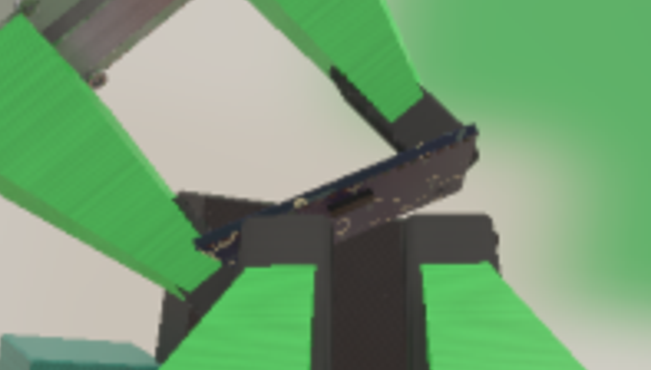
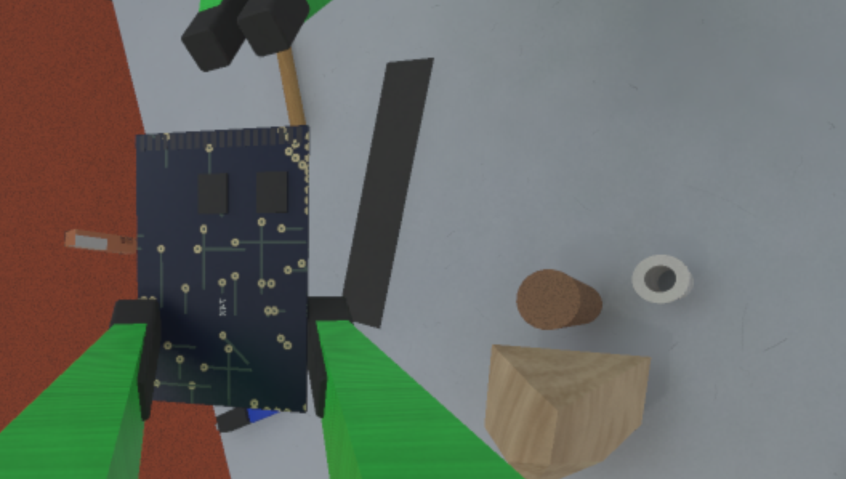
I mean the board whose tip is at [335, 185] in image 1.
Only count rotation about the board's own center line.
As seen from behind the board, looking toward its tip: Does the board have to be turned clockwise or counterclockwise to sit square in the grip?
clockwise

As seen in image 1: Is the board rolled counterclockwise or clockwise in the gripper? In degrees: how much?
clockwise, 18°

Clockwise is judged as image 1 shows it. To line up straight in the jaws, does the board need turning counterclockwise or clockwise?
counterclockwise
